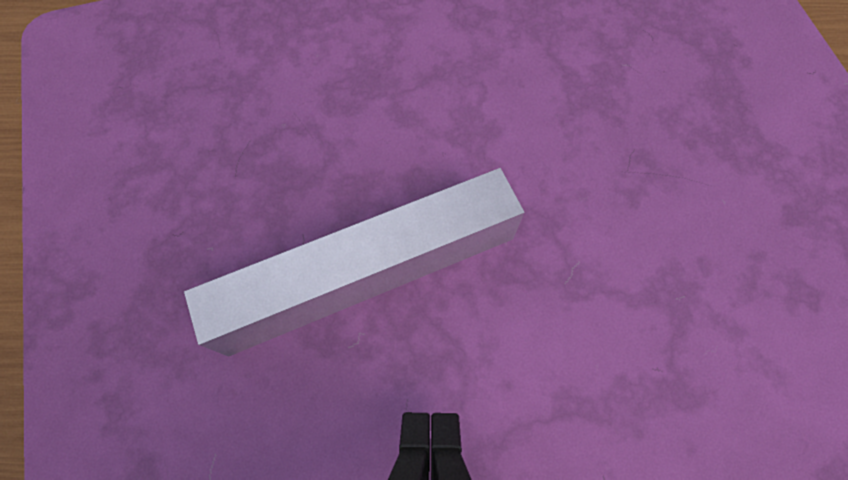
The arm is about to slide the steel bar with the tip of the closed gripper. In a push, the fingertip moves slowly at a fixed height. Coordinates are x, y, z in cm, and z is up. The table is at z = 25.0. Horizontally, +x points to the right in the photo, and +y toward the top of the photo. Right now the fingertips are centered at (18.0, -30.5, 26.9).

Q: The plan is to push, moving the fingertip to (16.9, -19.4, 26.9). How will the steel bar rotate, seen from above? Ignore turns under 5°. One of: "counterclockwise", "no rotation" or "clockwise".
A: counterclockwise

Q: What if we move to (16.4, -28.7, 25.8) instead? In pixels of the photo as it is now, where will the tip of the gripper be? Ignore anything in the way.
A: (389, 382)

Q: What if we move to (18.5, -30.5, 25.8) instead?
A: (444, 433)

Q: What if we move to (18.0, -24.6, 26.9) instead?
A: (429, 268)

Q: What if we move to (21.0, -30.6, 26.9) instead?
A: (520, 436)
